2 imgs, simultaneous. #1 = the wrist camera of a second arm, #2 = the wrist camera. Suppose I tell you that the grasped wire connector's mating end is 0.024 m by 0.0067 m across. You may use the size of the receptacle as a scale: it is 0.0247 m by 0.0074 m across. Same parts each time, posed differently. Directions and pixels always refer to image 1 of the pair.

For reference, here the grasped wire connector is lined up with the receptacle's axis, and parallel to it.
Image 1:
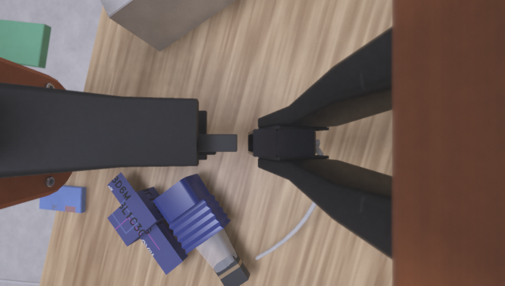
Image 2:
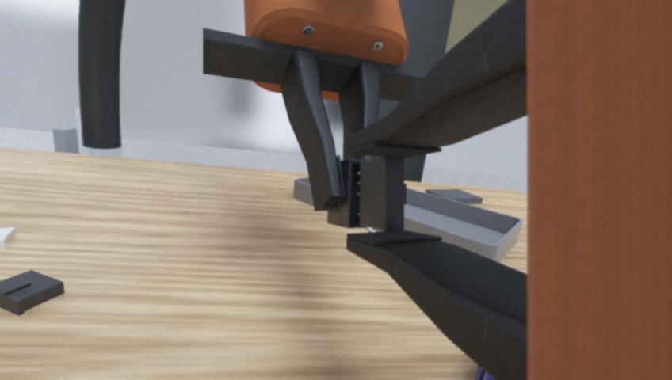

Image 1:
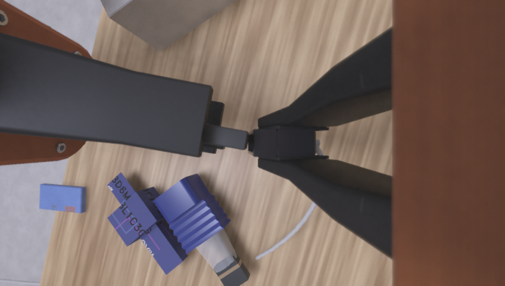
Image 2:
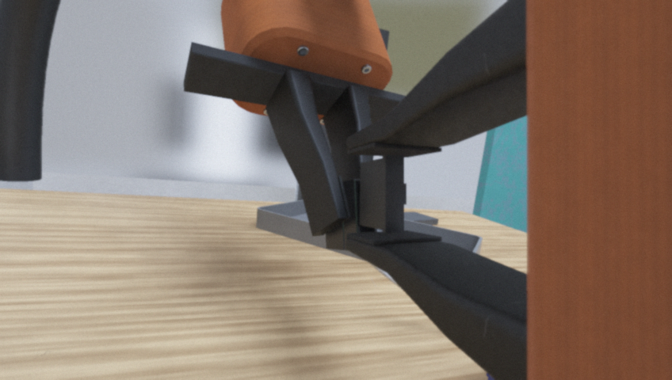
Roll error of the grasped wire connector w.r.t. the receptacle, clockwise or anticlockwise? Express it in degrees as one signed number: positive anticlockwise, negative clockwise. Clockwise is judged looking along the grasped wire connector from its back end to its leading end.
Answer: 0
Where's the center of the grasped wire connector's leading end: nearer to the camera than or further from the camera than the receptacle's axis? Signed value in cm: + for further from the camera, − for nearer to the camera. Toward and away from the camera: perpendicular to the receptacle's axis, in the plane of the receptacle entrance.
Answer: -0.8
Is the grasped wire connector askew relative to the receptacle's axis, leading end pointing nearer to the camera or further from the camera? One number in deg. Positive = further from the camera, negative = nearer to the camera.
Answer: -6
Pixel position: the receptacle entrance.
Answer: x=250, y=142

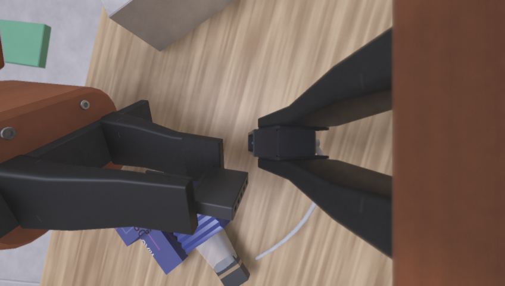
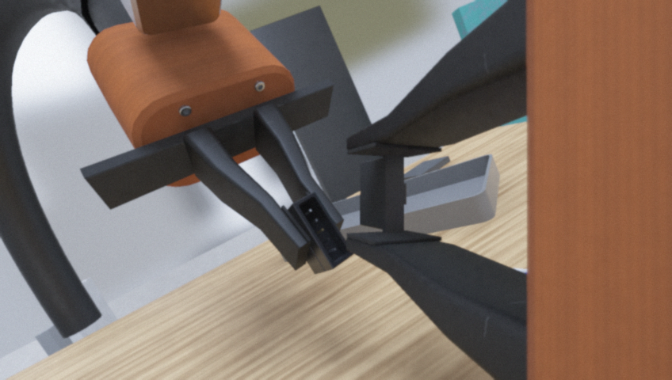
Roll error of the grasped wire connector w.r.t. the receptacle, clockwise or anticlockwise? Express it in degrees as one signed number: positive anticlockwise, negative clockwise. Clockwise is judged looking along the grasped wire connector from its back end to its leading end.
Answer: -28
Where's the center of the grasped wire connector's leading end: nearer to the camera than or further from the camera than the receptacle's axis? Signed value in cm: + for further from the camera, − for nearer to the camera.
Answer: 0.0
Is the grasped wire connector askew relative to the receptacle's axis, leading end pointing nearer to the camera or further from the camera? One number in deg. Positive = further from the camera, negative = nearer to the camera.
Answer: -16
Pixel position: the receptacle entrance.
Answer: x=250, y=142
